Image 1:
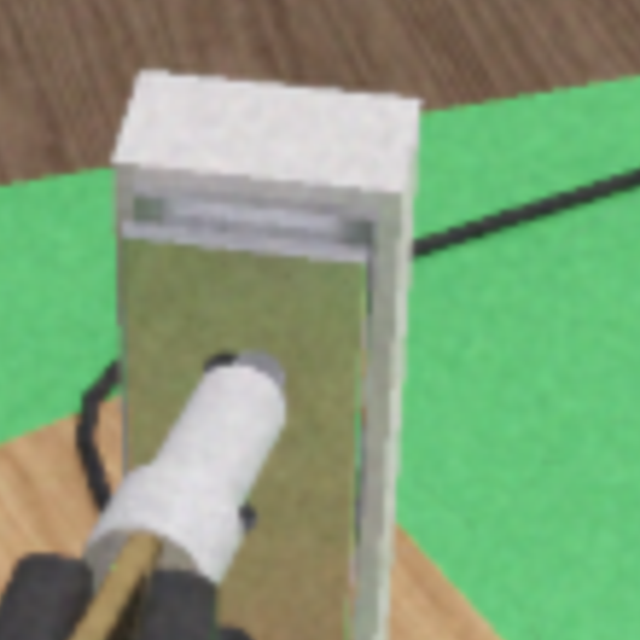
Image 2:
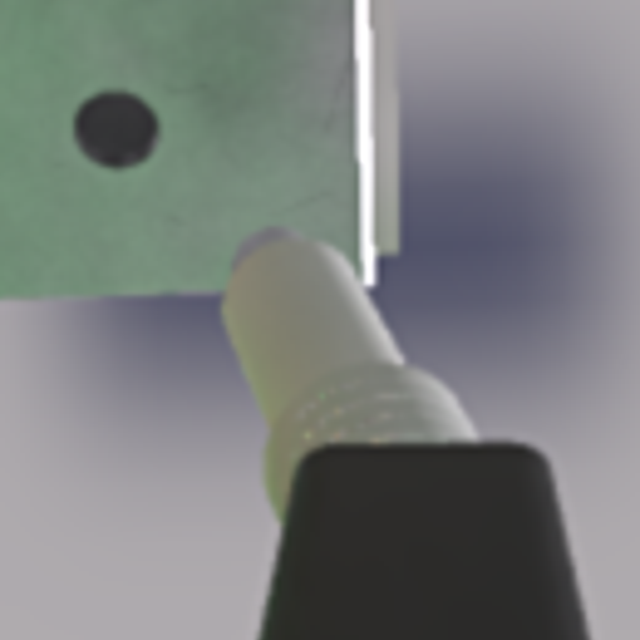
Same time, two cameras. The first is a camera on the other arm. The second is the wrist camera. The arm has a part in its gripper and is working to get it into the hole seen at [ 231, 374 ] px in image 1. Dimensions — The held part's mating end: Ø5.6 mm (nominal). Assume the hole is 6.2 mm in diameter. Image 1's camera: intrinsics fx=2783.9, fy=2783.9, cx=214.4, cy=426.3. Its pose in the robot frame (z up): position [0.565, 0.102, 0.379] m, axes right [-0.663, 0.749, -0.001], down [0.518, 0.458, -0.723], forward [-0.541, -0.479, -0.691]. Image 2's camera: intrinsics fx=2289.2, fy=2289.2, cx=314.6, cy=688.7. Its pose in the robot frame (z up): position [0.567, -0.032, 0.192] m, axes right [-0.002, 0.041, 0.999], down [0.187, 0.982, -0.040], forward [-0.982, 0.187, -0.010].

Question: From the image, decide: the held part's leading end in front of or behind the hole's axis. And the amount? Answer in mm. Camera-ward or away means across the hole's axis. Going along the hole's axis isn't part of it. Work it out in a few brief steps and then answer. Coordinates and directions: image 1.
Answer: Image 1: tip at (258, 373), hole at (231, 374)
Image 2: tip at (271, 263), hole at (116, 130)
Let g be the gap along the axis, d the offset away from image 1's camera, and s the offset to the right in image 1
s ≈ 2.7 mm
In image 1 it looks -0.7 mm out along the axis: 0.69 g + 0.73 d = -0.7
In image 2 it looks 11.3 mm across the axis (right is positive): -1.0 d + 0.01 s = 11.3
Solving: g = 10.9 mm, d = -11.3 mm
Answer: in front, 11.3 mm
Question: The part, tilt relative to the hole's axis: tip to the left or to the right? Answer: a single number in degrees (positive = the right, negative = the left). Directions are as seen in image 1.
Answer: 9
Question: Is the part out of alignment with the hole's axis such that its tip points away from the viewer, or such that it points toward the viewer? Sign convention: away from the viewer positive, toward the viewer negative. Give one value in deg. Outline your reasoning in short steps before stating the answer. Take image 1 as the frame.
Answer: Tip at (258, 373)
30 mm back along its center line: (170, 532)
If it were straight, that would be at (208, 588)
The difference has a component of 38.9 px toward the viewer
At about 7.3 px/mm, that's 38.9 / 7.3 = 5.3 mm
Its back end leans asin(5.3 / 30) = 10° that way, so its tip points away from the viewer
Answer: 10
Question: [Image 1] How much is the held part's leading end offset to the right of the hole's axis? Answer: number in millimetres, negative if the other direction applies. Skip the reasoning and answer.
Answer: 2.7
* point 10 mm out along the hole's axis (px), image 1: (215, 438)
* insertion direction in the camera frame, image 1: [0.17, -0.68, 0.71]
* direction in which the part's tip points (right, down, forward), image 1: [0.28, -0.50, 0.82]
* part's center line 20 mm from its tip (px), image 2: (336, 396)
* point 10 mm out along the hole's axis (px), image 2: (110, 203)
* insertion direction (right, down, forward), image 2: [-0.02, -0.68, 0.74]
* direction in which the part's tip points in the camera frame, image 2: [-0.21, -0.56, 0.80]
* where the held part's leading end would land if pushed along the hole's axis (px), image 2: (270, 180)
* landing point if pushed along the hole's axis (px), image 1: (274, 303)
